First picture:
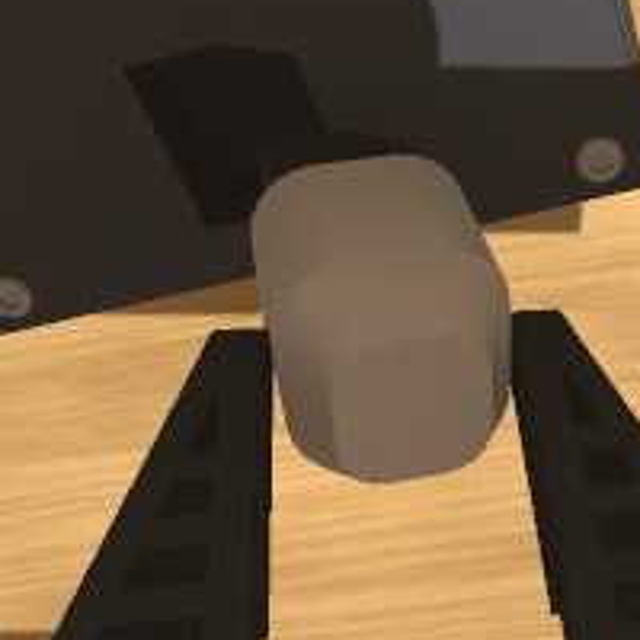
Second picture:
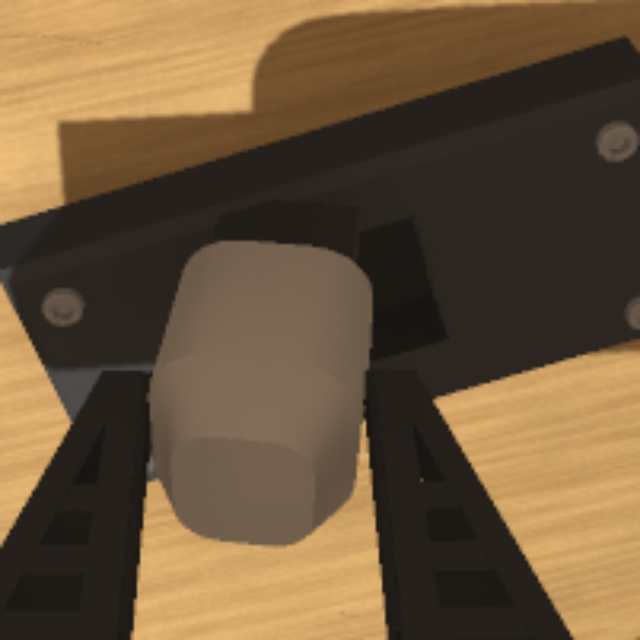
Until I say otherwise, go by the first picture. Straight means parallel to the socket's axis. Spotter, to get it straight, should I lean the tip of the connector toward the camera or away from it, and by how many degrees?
Toward the camera, 8°

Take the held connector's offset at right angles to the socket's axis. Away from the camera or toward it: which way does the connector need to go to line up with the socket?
toward

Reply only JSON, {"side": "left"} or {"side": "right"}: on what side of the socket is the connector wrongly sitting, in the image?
{"side": "right"}

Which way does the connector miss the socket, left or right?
right

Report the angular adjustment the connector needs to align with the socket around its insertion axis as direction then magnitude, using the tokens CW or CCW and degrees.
CCW 16

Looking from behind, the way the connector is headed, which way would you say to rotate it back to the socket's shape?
Counterclockwise.

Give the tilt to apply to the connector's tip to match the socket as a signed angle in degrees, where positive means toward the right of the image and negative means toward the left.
+13°
